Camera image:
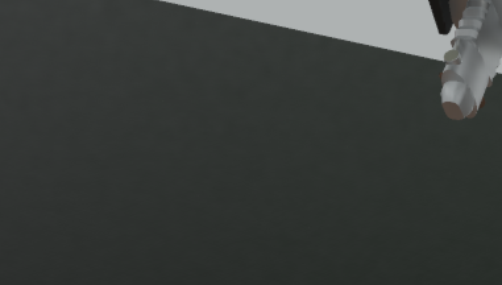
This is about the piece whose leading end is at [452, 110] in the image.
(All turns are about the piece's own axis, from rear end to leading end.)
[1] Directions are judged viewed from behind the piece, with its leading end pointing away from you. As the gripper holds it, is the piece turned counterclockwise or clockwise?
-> Clockwise

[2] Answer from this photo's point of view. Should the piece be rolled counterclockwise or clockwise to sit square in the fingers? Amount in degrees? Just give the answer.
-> Clockwise, 11.5°

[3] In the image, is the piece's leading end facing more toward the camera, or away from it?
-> Toward

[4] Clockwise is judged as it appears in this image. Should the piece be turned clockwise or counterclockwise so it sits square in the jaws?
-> Clockwise
